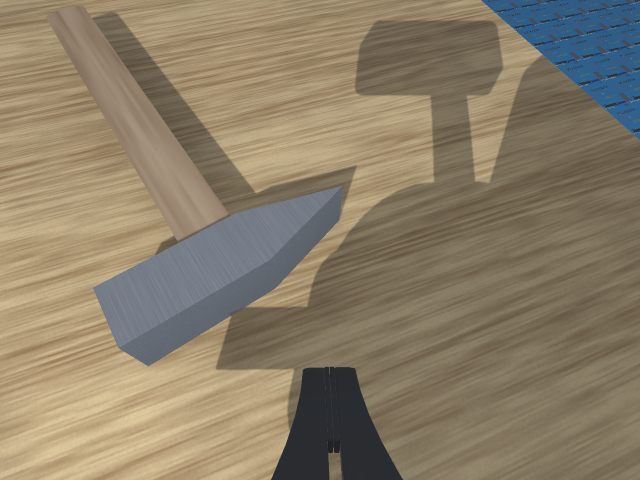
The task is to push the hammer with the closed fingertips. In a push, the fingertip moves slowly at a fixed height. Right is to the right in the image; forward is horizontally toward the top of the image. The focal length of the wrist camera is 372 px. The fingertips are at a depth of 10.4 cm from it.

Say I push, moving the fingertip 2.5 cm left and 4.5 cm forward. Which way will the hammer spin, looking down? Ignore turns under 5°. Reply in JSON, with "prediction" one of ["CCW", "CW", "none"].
{"prediction": "CCW"}

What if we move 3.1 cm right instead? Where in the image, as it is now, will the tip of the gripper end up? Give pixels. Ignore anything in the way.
(440, 372)

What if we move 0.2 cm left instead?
(323, 372)
